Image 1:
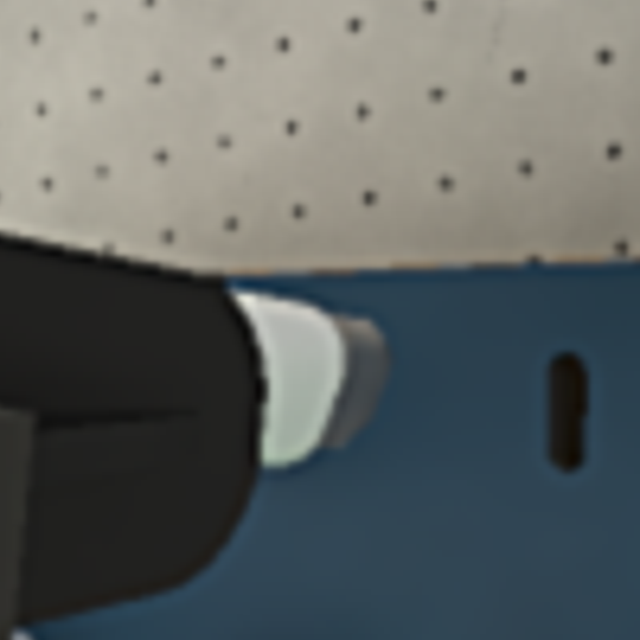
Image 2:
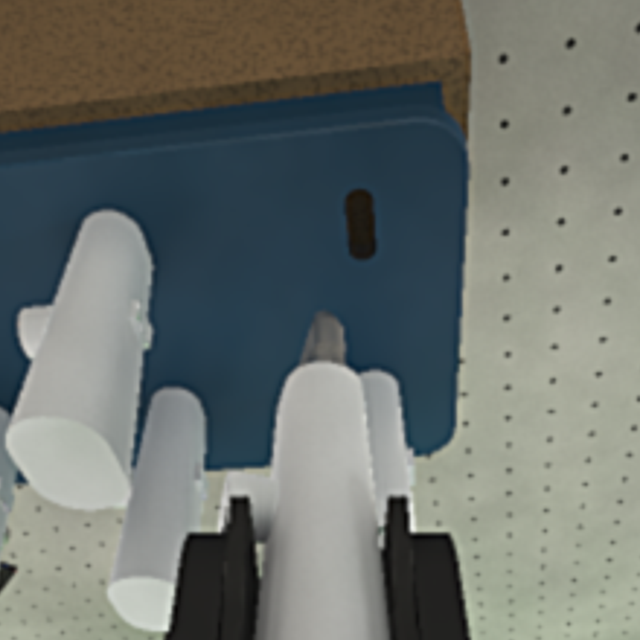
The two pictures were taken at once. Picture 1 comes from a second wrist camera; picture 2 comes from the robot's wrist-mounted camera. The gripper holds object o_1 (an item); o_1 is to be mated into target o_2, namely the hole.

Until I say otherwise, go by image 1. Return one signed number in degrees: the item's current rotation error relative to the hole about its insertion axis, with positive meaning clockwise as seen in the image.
22
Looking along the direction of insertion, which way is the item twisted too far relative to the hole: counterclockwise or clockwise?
clockwise
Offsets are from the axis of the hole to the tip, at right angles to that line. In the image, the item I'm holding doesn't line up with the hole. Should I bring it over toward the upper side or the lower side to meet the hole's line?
lower
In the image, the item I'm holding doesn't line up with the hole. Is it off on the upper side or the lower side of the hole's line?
upper
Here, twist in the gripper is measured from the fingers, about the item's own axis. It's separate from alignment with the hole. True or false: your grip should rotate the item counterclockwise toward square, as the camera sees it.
True
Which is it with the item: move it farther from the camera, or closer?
Move it closer to the camera, 6 mm.
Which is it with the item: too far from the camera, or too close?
Too far from the camera, 6 mm.
